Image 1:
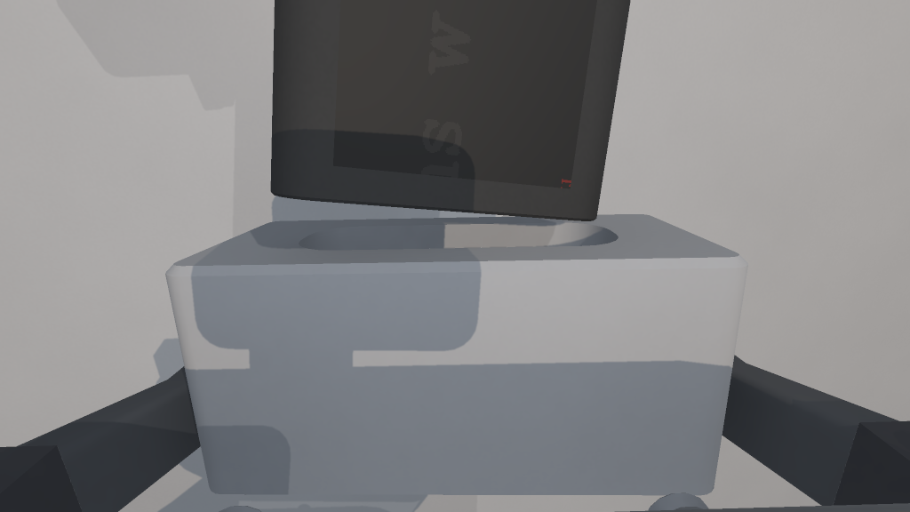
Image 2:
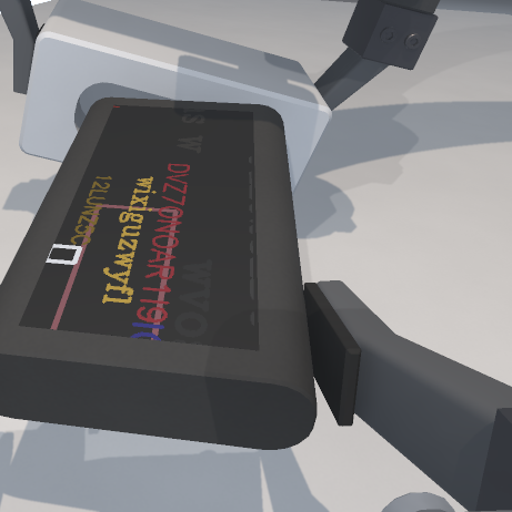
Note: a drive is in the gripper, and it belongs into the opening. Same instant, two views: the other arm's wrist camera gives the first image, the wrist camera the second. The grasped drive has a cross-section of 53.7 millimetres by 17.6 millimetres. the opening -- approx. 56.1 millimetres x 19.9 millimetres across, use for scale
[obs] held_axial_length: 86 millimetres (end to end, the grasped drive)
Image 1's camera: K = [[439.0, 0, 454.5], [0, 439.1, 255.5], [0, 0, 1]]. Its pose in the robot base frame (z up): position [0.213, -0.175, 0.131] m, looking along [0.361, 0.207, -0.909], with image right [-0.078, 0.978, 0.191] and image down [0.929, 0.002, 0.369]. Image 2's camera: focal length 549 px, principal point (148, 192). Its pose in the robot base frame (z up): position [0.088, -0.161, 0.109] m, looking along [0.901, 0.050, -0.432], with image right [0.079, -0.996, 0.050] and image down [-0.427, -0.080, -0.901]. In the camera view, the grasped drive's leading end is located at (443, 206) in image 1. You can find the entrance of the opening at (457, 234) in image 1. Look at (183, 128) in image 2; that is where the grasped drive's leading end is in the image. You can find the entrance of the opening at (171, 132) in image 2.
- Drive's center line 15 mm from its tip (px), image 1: (452, 114)
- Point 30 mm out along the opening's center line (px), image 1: (452, 56)
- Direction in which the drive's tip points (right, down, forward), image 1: [-0.10, 0.98, 0.18]
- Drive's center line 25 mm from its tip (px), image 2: (174, 179)
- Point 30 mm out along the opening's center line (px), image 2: (174, 187)
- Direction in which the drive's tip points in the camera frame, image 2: [0.14, -0.58, 0.81]
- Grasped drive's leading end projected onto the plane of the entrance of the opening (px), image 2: (182, 119)
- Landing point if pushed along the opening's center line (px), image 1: (444, 240)

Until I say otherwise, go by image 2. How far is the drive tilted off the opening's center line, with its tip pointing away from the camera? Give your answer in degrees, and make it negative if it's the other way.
-2

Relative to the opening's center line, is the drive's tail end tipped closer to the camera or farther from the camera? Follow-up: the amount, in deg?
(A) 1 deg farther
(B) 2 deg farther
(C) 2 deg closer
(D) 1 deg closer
B

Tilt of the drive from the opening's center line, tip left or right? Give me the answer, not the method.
Right

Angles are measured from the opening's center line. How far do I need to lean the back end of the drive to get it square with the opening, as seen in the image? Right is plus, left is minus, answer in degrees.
8°

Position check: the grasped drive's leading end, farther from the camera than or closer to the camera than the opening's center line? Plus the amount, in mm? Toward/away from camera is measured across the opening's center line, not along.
3.6 mm closer

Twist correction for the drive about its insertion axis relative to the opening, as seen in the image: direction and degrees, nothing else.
clockwise 16°

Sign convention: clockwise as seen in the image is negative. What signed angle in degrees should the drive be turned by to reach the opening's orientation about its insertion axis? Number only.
-16
